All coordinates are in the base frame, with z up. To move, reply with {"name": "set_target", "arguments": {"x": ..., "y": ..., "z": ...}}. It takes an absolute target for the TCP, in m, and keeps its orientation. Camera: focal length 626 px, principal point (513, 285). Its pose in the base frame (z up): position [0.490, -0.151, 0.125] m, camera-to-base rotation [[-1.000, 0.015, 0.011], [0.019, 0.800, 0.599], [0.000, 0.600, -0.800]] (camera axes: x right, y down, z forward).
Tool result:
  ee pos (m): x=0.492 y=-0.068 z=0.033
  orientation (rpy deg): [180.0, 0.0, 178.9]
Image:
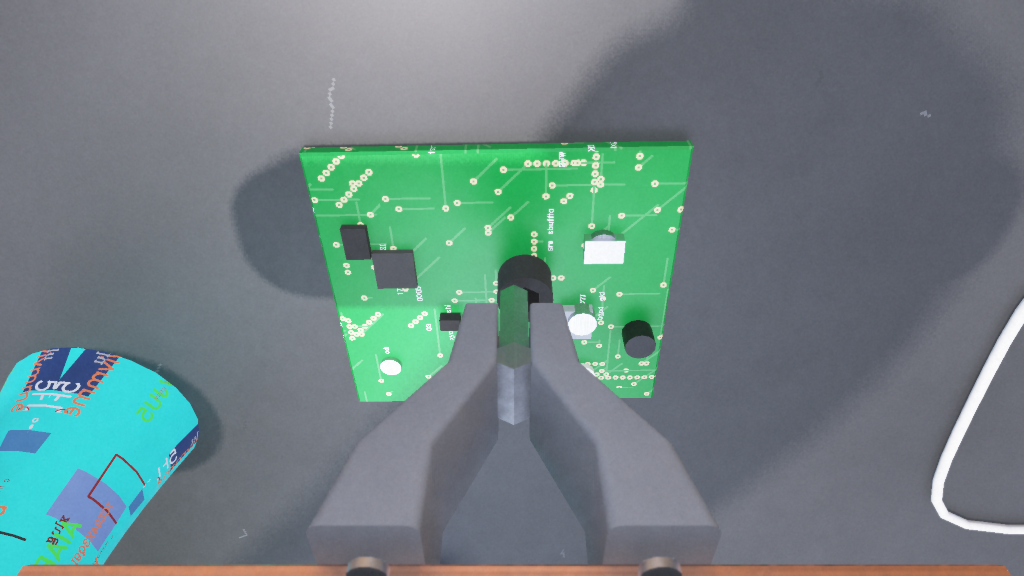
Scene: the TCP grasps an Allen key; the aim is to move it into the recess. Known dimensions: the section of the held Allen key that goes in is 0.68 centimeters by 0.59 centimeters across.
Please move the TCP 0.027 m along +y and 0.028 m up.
{"name": "set_target", "arguments": {"x": 0.492, "y": -0.041, "z": 0.061}}
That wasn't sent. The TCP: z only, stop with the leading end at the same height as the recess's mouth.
{"name": "set_target", "arguments": {"x": 0.492, "y": -0.068, "z": 0.030}}
